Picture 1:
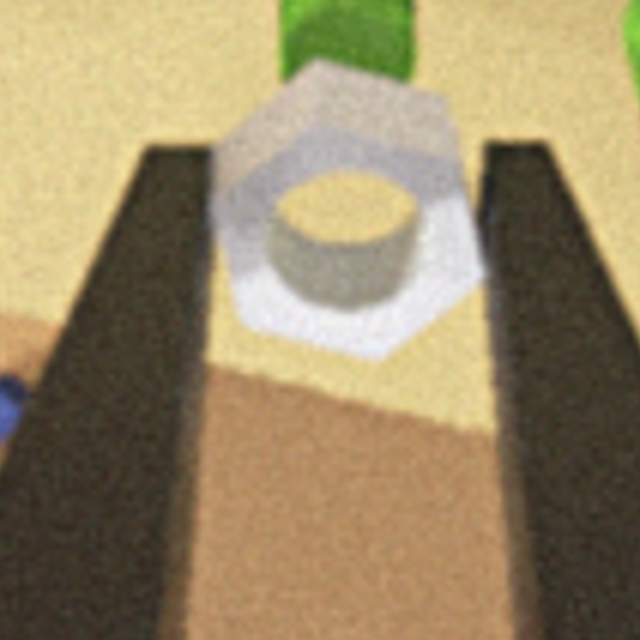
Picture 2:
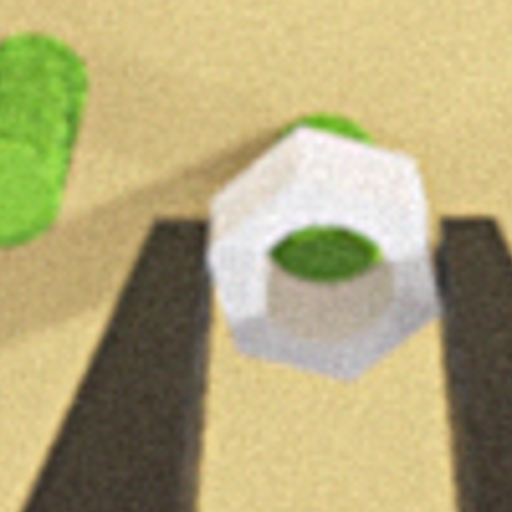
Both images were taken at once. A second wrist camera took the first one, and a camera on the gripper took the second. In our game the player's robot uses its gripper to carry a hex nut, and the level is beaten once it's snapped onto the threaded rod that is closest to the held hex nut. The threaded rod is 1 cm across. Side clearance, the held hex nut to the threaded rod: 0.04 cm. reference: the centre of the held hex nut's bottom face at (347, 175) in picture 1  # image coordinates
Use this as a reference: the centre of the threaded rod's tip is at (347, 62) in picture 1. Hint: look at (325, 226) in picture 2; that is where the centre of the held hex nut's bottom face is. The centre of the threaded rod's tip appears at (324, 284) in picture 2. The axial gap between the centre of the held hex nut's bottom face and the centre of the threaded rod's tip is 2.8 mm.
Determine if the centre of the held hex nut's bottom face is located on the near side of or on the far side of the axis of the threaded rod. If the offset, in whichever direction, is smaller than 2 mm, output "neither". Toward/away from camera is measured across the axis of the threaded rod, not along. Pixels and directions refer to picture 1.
far side

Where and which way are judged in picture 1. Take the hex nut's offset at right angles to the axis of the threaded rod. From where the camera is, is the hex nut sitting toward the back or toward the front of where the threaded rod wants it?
back

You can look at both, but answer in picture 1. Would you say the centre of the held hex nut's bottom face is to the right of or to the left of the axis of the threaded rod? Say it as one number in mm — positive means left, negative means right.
+0.1
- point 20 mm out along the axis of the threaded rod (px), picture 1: (348, 220)
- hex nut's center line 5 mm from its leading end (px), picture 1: (347, 214)
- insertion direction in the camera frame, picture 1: [0.00, -0.45, 0.89]
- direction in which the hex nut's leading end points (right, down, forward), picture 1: [0.00, -0.45, 0.89]
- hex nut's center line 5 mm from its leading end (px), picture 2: (325, 259)
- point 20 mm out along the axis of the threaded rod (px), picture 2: (325, 430)
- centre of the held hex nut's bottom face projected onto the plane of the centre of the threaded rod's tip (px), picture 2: (325, 208)
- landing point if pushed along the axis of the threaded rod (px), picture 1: (346, 154)
